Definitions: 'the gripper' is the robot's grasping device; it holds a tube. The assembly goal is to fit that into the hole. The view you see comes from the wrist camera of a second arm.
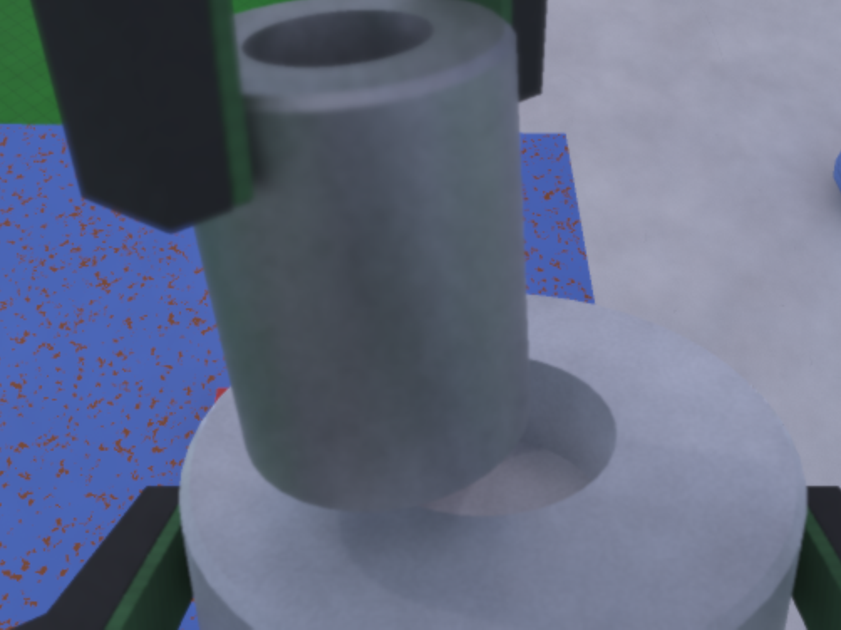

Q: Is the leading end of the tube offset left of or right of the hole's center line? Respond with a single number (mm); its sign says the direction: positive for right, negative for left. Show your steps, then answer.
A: Leading end at [388, 405], hole at [483, 424]
Gap along the axis ≈ 15.1 mm
Pushed straight in, it lands at [392, 491]
Its miss has a component of 91.9 px left
Scale that way ≈ 6.51 px/mm
Offset = 91.9 / 6.51 = 14.1 mm
Final answer: -14.1
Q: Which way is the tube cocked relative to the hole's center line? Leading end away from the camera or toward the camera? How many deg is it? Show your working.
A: If it were straight, the tube would be seen about 55° from end-on
It's seen about 51° from end-on
Its back end leans 55 - 51 = 4° toward the camera, so its leading end points away from the camera
Final answer: away, 4°
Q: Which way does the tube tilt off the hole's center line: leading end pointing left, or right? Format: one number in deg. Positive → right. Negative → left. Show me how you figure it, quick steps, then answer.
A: Leading end at [388, 405]
50 mm back along its center line: [341, 58]
If it were straight, that would be at [372, 48]
The difference has a component of 28.0 px left
At about 8.75 px/mm, that's 28.0 / 8.75 = 3.2 mm
Its back end leans asin(3.2 / 50) = 4° that way, so its leading end points right
Final answer: 4
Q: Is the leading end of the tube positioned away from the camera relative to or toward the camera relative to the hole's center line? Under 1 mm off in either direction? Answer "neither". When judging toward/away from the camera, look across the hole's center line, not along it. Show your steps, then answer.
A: Leading end at [388, 405], hole at [483, 424]
Gap along the axis ≈ 15.1 mm
Pushed straight in, it lands at [392, 491]
Its miss has a component of 63.7 px toward the camera
Scale that way ≈ 4.12 px/mm
Offset = 63.7 / 4.12 = 15.5 mm
Final answer: toward
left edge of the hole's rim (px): [350, 428]
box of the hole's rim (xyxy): [350, 354, 616, 515]
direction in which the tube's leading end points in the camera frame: [0.05, 0.88, 0.48]
